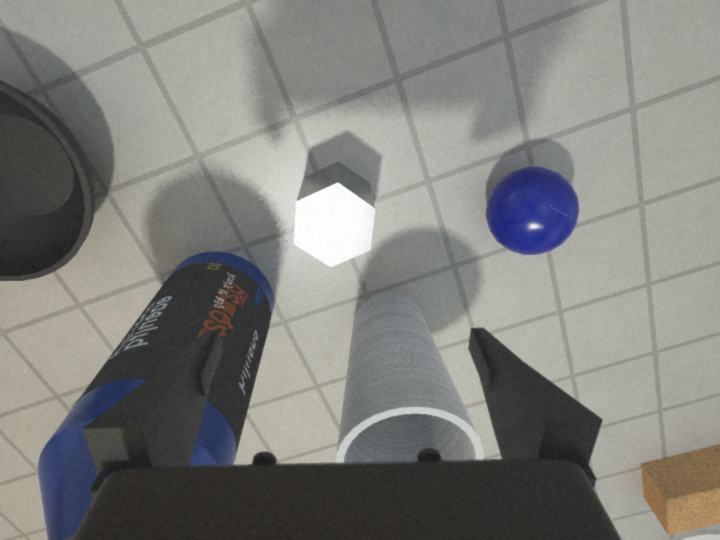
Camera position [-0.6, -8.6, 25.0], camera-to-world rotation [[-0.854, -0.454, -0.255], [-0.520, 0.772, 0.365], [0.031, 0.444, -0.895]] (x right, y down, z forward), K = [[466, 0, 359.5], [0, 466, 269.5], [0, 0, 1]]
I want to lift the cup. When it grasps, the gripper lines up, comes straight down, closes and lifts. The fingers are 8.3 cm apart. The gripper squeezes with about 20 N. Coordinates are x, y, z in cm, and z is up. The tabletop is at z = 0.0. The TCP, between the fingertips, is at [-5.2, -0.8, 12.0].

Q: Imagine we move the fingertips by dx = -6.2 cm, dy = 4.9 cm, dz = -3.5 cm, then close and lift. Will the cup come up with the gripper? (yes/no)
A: yes

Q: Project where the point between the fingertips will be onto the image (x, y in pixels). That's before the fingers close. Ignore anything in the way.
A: [405, 424]

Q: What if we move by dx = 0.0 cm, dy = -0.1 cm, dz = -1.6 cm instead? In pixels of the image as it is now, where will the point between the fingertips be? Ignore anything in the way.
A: [346, 312]

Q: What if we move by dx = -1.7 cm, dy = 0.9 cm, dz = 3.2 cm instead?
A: [379, 449]
